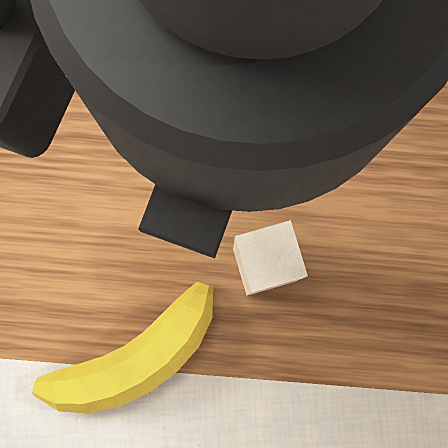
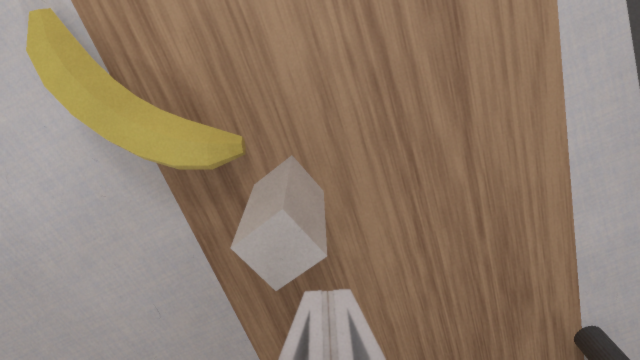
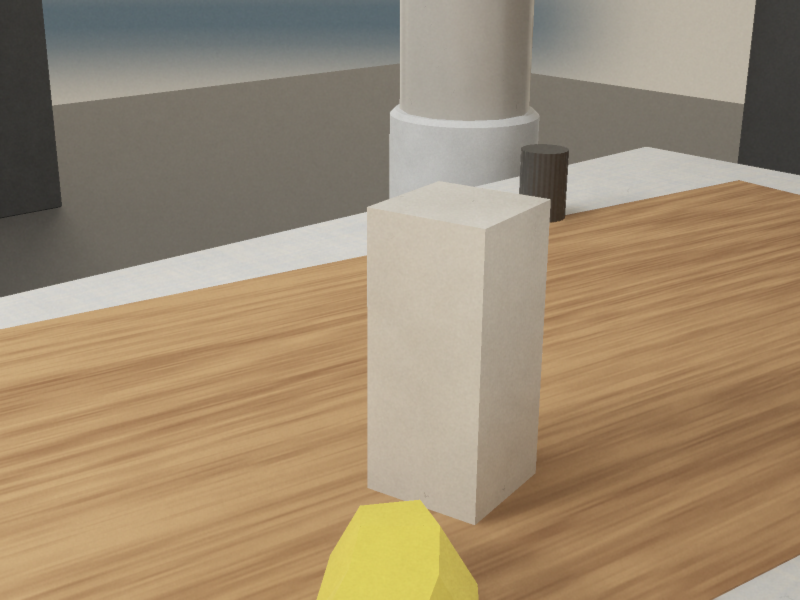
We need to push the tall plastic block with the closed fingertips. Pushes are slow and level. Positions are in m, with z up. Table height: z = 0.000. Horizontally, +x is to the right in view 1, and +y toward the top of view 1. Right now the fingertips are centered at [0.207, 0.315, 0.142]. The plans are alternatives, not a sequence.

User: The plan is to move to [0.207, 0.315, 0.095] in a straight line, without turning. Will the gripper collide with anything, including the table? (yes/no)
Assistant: no

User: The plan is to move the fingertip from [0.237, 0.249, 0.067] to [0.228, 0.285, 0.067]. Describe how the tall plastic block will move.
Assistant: It starts to tip over.
